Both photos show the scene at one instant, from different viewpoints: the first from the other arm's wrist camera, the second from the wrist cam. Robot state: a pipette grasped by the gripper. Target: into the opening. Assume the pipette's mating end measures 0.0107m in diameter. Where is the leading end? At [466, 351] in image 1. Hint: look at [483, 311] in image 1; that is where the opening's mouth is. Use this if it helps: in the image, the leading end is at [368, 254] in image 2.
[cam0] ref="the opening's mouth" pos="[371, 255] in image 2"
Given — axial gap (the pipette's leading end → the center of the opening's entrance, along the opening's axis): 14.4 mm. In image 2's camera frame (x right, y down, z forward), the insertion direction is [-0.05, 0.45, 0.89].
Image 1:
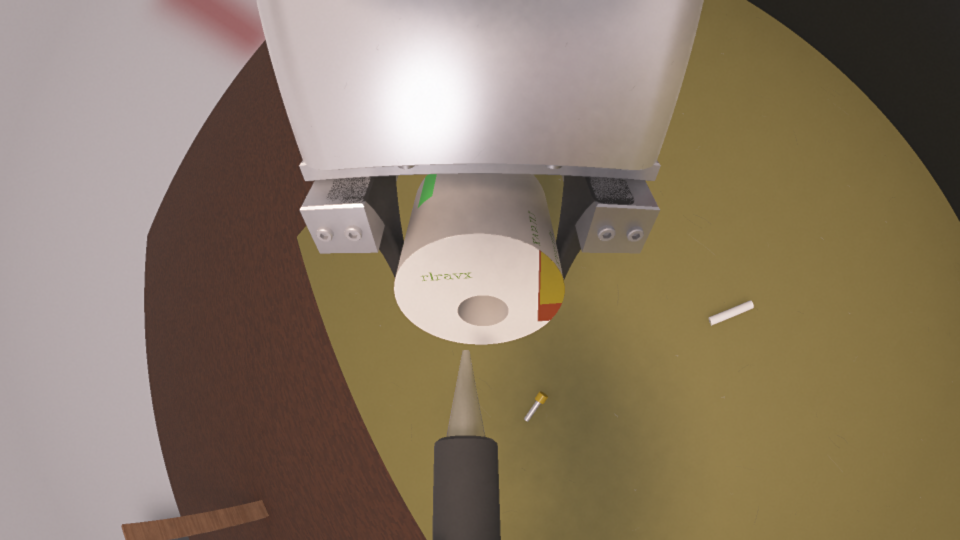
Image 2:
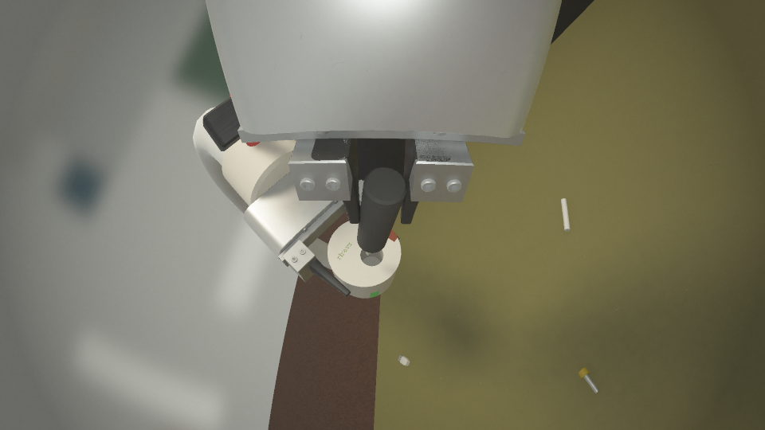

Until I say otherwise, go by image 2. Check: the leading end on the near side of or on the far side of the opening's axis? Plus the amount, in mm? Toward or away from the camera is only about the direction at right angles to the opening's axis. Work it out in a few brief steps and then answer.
Image 2: leading end at [368, 254], opening at [371, 255]
Image 1: leading end at [466, 351], opening at [483, 311]
Let g be the gap along the axis, d the offset away from image 2's camera, and s the offset to the right in image 2
s ≈ -2.7 mm
In image 2 it looks 0.6 mm out along the axis: 0.32 g + 0.95 d + 0.02 s = 0.6
In image 1 it looks 11.9 mm out along the axis: 0.8 g - 0.38 d + 0.46 s = 11.9
Solving: g = 14.4 mm, d = -4.2 mm
Answer: Near side, 4.2 mm
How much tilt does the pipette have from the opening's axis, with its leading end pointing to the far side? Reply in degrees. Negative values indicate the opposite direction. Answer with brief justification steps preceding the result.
Leading end at [368, 254]
50 mm back along its center line: [375, 223]
If it were straight, that would be at [368, 220]
The difference has a component of 2.4 px to the near side
At about 1.85 px/mm, that's 2.4 / 1.85 = 1.3 mm
Its back end leans asin(1.3 / 50) = 1° that way, so its leading end points to the far side
Answer: 1
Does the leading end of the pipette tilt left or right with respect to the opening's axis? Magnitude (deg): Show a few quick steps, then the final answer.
Leading end at [368, 254]
50 mm back along its center line: [375, 223]
If it were straight, that would be at [368, 220]
The difference has a component of 7.5 px right
At about 2.06 px/mm, that's 7.5 / 2.06 = 3.6 mm
Its back end leans asin(3.6 / 50) = 4° that way, so its leading end points left
Answer: Left, 4°
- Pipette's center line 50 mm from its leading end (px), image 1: [466, 525]
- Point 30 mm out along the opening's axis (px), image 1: [482, 398]
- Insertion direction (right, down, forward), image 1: [0.01, -0.72, 0.69]
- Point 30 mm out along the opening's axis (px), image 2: [372, 239]
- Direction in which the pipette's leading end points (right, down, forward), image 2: [-0.12, 0.43, 0.90]
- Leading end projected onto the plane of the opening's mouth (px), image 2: [367, 260]
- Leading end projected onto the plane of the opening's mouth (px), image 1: [467, 312]
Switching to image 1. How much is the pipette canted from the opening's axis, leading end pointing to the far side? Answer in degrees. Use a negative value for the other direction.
-4
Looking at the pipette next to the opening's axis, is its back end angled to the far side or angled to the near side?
Far side
